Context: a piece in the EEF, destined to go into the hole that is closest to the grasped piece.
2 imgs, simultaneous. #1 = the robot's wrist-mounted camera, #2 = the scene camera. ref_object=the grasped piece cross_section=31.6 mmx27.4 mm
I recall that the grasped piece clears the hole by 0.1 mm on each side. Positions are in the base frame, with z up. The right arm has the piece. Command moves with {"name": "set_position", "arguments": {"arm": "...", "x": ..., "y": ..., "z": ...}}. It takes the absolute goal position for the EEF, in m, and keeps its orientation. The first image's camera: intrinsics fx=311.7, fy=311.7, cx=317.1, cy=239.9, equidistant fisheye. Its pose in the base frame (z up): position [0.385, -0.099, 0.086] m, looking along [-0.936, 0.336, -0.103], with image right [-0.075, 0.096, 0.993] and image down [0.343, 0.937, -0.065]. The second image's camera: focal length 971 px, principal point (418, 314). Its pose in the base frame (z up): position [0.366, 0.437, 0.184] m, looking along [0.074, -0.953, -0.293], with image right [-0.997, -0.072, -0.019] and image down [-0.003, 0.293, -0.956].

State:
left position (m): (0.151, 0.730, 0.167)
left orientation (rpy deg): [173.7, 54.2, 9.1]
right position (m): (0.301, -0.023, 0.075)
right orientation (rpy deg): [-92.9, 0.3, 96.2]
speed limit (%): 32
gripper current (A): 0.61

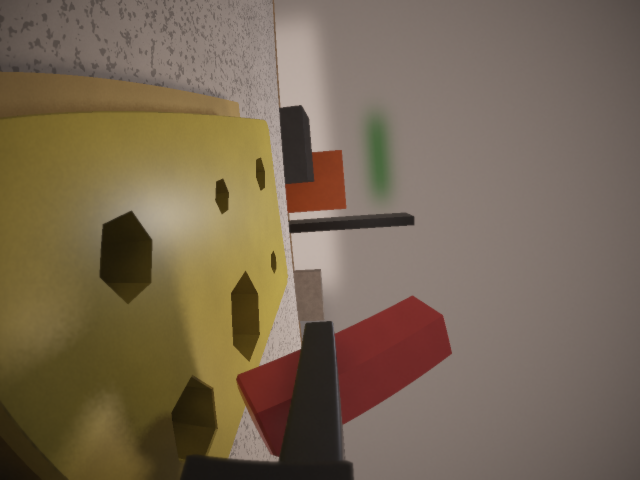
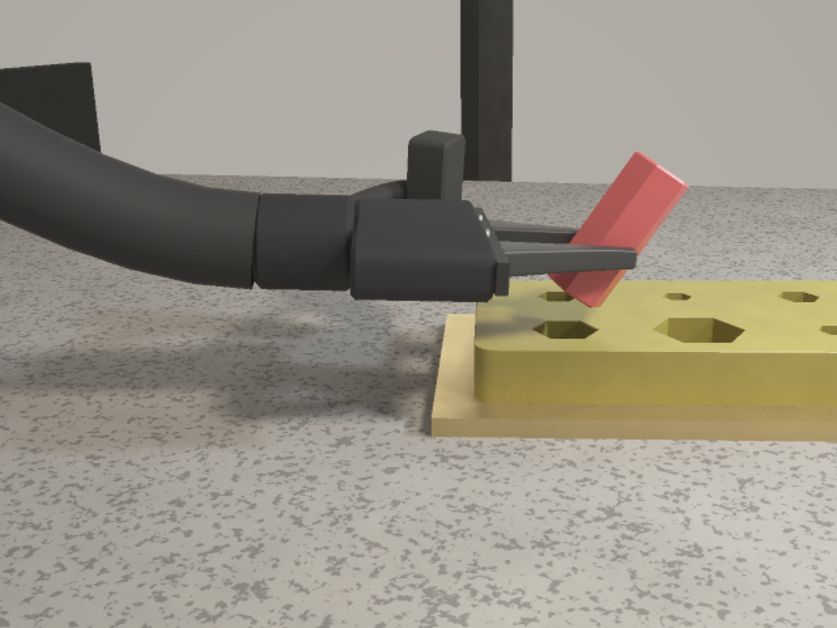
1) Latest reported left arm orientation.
[173.7, 54.2, 9.1]

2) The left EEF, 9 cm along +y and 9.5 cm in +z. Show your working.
Now at (0.151, 0.730, 0.167)
Move by (0.000, 0.090, 0.095)
x: 0.151 + 0.000 = 0.151
y: 0.730 + 0.090 = 0.820
z: 0.167 + 0.095 = 0.262
Answer: {"name": "set_position", "arguments": {"arm": "left", "x": 0.151, "y": 0.820, "z": 0.262}}

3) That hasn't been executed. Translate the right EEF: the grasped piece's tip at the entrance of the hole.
{"name": "set_position", "arguments": {"arm": "right", "x": 0.304, "y": -0.022, "z": 0.056}}
